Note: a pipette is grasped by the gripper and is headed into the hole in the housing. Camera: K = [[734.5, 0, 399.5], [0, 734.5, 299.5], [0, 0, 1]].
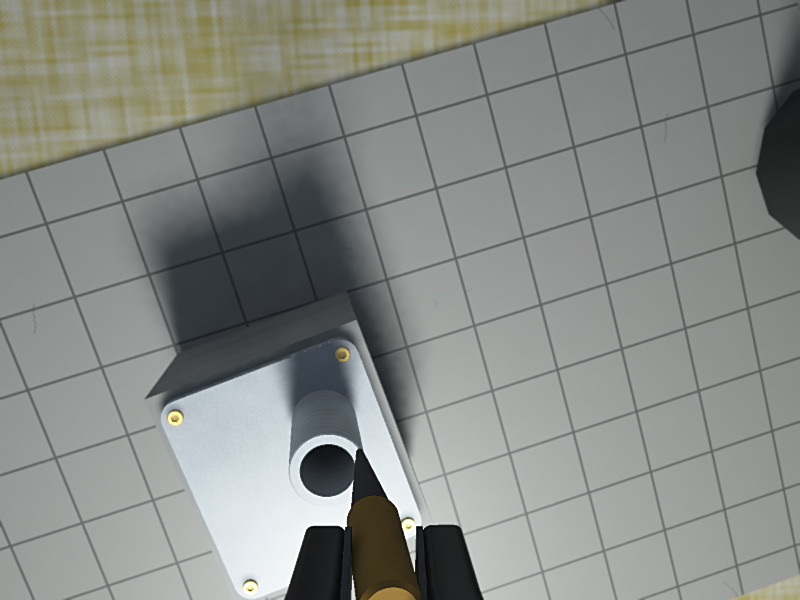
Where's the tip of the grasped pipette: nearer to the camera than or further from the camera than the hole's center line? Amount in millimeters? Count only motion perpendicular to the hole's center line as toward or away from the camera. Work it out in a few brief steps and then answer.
Tip at (359, 451), hole at (327, 470)
Gap along the axis ≈ 11.5 mm
Pushed straight in, it lands at (356, 437)
Its miss has a component of 28.6 px nearer to the camera
Scale that way ≈ 3.25 px/mm
Offset = 28.6 / 3.25 = 8.8 mm
So: 8.8 mm nearer
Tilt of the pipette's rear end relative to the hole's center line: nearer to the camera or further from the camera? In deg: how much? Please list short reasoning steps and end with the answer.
If it were straight, the pipette would be seen about 22° from end-on
It's seen about 23° from end-on
Its rear end leans 23 - 22 = 1° further from the camera, so its tip points nearer to the camera
So: 1 deg further
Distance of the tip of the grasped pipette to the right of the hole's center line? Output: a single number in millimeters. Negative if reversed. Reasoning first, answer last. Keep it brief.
Tip at (359, 451), hole at (327, 470)
Gap along the axis ≈ 11.5 mm
Pushed straight in, it lands at (356, 437)
Its miss has a component of 33.2 px to the right
Scale that way ≈ 3.44 px/mm
Offset = 33.2 / 3.44 = 9.7 mm
So: 9.7
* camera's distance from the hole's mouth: 22.2 cm
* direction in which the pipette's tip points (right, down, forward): [-0.13, -0.18, 0.97]
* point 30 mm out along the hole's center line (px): (331, 517)
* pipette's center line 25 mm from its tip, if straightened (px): (366, 489)
